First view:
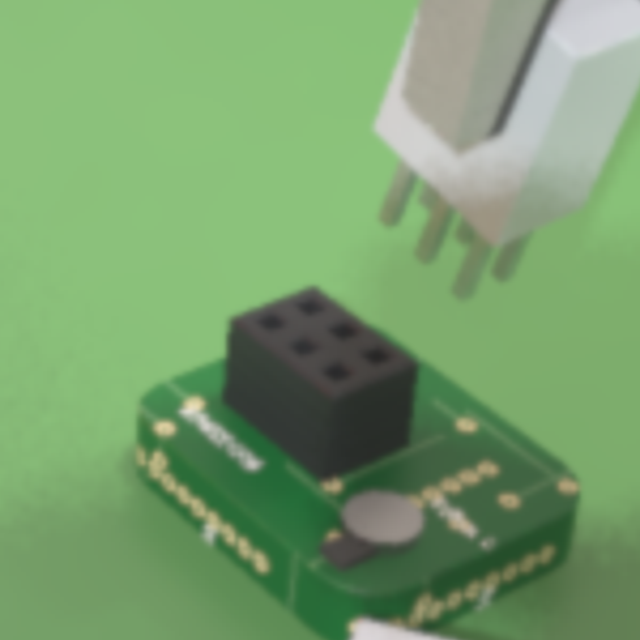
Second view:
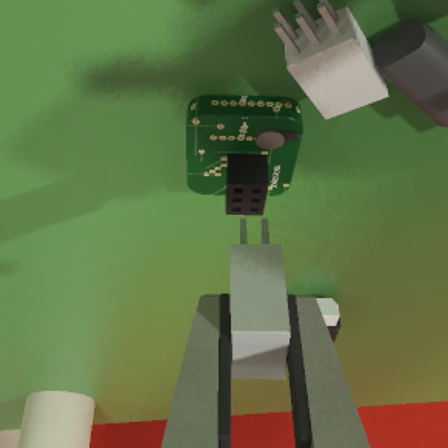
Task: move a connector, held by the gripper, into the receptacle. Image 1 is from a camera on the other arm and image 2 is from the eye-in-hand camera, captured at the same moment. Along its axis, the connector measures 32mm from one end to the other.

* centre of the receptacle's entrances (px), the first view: (323, 337)
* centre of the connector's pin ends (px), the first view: (444, 248)
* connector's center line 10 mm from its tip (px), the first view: (477, 168)
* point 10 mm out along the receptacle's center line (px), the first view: (332, 252)
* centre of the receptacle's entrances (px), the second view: (246, 201)
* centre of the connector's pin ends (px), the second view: (253, 235)
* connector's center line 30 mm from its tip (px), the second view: (258, 349)
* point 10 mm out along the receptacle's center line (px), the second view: (247, 233)
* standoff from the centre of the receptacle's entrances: 18.7 mm
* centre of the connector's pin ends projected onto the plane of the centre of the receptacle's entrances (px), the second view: (251, 171)
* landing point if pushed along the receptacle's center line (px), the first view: (422, 413)
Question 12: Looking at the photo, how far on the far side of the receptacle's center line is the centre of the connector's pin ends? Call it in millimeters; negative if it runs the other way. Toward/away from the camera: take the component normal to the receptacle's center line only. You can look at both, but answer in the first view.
-10.7
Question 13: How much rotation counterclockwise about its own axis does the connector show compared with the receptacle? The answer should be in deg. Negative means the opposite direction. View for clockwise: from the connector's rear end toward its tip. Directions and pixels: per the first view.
3
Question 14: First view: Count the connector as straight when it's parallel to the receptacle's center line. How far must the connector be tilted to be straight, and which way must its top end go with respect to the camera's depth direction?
10 degrees, top end away from the camera
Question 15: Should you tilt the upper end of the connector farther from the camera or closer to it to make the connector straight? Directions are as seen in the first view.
farther
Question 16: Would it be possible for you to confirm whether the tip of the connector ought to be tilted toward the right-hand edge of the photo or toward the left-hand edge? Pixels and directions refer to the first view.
It ought to be tilted toward the right-hand edge.
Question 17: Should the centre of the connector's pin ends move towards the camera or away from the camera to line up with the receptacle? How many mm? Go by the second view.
away, 14.9 mm
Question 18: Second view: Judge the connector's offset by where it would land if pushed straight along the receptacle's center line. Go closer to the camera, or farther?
Farther.
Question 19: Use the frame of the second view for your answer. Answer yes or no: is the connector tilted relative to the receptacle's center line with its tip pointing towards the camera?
no
